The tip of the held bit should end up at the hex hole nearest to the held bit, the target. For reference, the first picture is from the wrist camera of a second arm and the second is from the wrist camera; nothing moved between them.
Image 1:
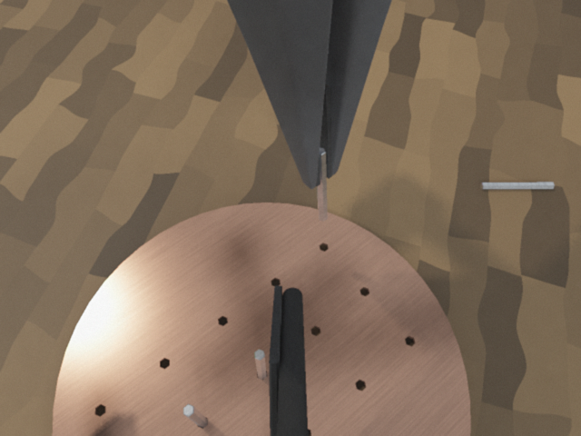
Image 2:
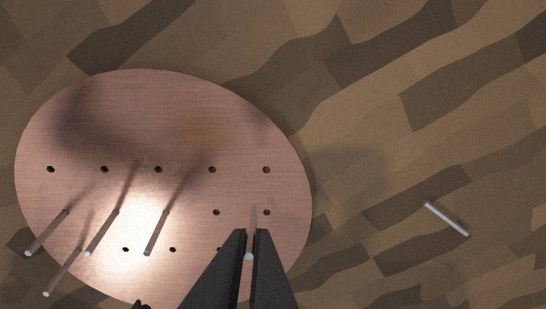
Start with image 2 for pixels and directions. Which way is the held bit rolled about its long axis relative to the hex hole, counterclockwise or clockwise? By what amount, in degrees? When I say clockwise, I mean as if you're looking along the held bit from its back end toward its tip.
Hard to tell from this view: somewhere between 15° clockwise and 15° counterclockwise. A closer look or another angle would help.

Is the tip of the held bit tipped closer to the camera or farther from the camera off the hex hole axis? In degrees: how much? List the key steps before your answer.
If it were straight, the held bit would be seen about 36° from end-on
It's seen about 26° from end-on
Its back end leans 36 - 26 = 10° closer to the camera, so its tip points farther from the camera
Answer: farther, 10°
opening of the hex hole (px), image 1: (323, 247)
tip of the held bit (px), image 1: (322, 218)
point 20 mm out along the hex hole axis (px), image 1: (328, 223)
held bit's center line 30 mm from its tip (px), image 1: (320, 158)
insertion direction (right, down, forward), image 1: [-0.02, 0.51, 0.86]
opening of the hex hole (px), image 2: (266, 169)
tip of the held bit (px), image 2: (254, 206)
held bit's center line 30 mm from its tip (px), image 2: (249, 250)
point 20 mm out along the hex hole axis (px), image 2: (265, 193)
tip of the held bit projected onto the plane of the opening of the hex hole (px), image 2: (257, 170)
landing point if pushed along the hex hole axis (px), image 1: (316, 252)

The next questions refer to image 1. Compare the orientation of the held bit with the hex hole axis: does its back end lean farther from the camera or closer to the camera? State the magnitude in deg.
farther, 7°

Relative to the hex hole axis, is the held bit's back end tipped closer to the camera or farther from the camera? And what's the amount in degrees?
farther, 7°

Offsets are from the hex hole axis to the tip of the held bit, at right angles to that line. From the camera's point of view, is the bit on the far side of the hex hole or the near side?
The near side
